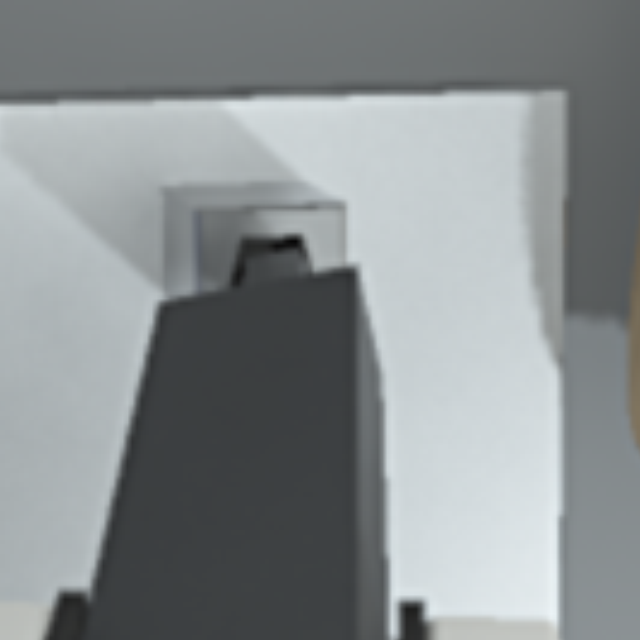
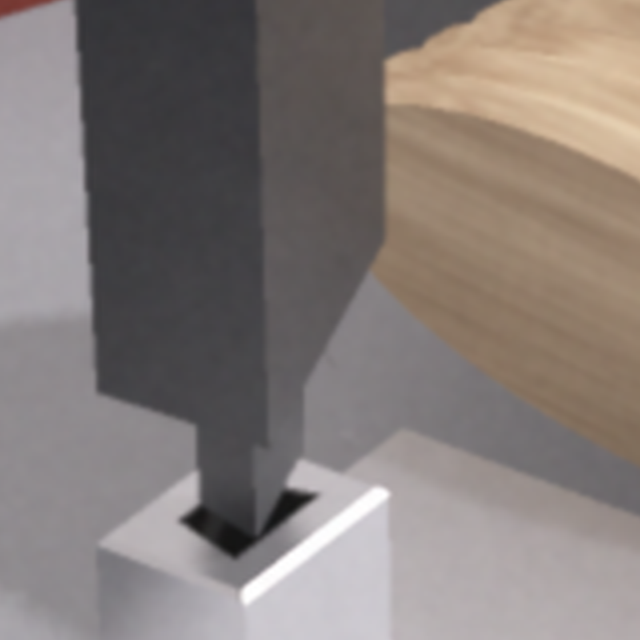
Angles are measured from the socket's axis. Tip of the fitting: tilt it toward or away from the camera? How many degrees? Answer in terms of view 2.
Toward, 18.6°

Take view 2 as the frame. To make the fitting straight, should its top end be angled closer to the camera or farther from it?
It should be angled farther from the camera.

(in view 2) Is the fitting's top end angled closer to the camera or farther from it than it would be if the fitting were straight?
It's angled closer to the camera.

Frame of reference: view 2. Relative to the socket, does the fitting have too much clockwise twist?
No.

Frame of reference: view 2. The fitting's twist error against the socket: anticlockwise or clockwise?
The twist error is anticlockwise.
